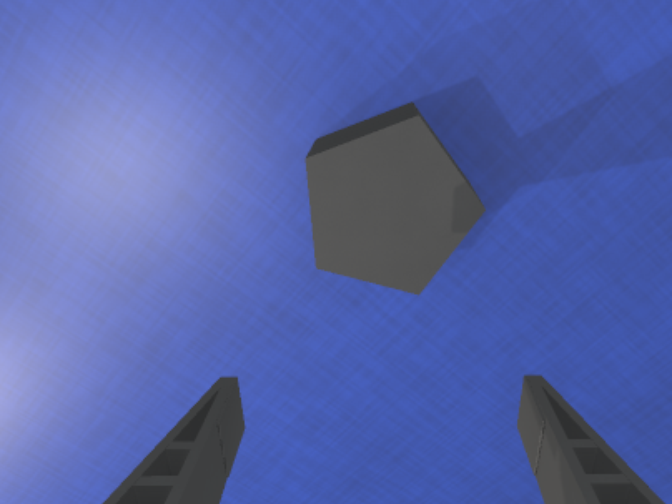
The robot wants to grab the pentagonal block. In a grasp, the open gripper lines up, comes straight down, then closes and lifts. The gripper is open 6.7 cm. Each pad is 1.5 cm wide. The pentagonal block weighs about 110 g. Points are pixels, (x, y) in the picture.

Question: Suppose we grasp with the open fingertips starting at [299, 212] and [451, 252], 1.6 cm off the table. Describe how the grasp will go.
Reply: It's held firmly, and lifts cleanly.
